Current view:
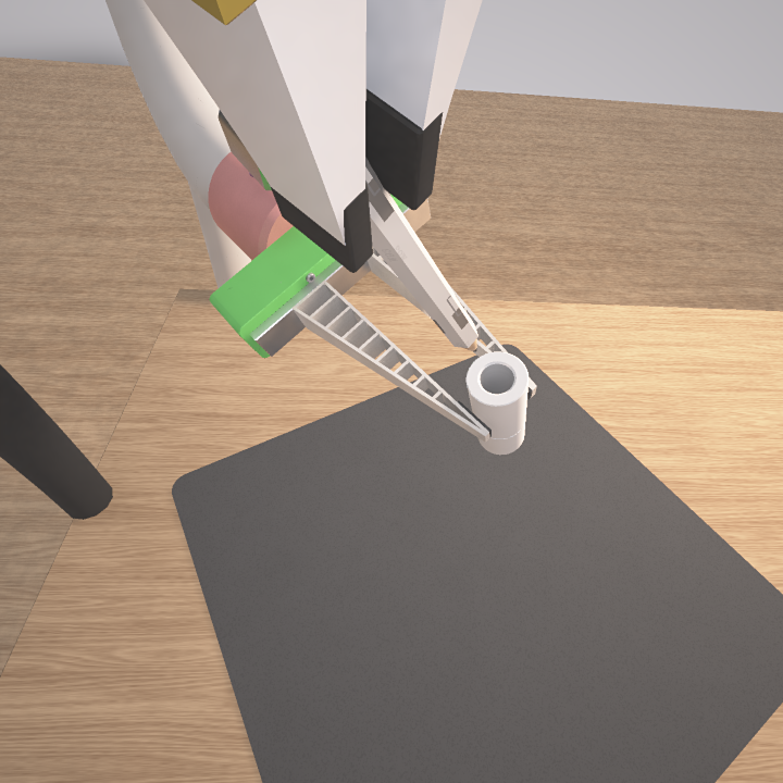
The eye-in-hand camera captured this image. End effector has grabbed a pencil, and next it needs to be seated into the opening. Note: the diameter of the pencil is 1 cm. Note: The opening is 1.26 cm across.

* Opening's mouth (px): (496, 377)
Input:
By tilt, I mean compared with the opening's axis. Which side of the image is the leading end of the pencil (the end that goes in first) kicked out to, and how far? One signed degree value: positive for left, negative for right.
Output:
-12.6°
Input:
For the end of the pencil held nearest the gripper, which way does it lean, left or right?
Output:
left
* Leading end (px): (475, 350)
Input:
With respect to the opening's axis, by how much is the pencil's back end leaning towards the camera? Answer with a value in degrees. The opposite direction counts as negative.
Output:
4.0
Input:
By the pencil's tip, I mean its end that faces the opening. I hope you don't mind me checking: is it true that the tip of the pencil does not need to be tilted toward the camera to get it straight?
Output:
No
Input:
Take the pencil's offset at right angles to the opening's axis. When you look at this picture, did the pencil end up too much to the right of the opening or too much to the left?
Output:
left
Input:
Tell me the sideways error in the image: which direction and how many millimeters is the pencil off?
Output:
Left, 6.6 mm
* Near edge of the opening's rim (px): (498, 393)
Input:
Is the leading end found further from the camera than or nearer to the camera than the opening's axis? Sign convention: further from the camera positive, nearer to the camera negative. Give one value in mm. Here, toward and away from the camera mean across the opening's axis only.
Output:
5.8
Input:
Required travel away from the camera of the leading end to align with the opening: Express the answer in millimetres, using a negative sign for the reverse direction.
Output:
-5.8
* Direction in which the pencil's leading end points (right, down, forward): [0.44, 0.32, 0.84]
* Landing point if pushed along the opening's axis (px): (477, 366)
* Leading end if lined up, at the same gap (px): (495, 362)
